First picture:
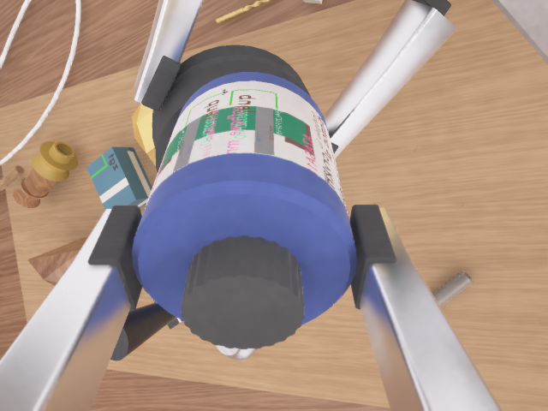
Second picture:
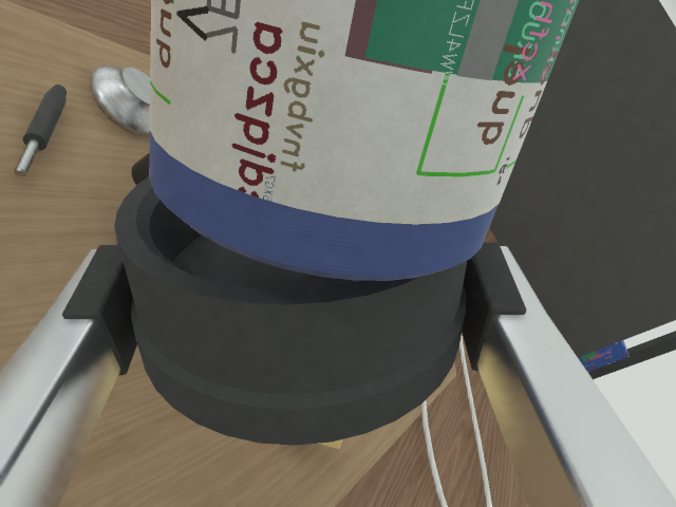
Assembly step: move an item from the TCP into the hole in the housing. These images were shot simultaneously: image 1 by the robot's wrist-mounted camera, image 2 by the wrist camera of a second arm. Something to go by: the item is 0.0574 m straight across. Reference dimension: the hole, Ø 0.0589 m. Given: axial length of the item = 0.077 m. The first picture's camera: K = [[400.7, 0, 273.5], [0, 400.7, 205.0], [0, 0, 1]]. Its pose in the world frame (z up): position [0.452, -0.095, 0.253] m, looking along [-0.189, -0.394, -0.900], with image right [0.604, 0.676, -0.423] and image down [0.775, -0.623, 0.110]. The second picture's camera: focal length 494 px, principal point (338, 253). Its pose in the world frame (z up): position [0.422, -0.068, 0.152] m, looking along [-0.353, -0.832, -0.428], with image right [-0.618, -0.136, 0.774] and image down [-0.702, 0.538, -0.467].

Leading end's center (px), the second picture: (322, 195)
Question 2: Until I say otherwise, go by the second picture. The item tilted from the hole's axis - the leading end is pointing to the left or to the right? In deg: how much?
11° left
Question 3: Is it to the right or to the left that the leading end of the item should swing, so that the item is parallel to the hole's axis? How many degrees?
11° right
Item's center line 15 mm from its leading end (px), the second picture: (339, 111)
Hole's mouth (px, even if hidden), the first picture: (244, 162)
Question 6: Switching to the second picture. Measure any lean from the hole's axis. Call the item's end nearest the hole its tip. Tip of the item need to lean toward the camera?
No
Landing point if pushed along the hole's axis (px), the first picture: (249, 134)
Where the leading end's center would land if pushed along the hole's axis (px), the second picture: (322, 226)
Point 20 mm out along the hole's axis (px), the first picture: (252, 194)
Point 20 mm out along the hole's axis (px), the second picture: (294, 97)
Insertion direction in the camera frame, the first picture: [-0.20, -0.67, 0.71]
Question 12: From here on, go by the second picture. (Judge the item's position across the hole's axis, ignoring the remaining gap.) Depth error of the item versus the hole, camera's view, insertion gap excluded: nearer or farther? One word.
nearer
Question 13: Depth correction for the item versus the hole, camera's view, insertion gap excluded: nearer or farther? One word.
farther
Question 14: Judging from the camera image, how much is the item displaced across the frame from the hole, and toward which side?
4.5 mm toward the right
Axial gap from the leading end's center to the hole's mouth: 6.2 mm
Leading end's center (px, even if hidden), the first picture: (252, 143)
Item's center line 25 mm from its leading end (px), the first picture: (250, 182)
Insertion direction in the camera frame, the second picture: [-0.01, 0.84, 0.54]
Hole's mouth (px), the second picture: (298, 196)
